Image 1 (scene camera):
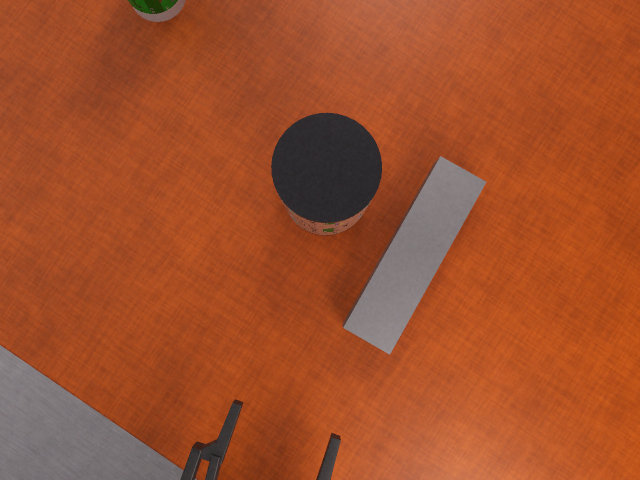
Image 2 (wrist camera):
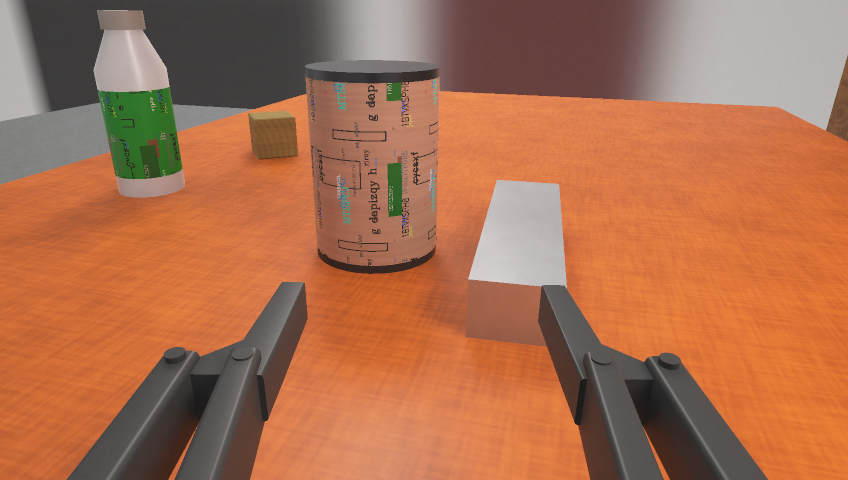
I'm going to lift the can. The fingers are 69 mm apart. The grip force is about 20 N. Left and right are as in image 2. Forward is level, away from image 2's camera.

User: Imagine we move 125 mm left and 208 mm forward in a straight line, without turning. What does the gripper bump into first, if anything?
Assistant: The can
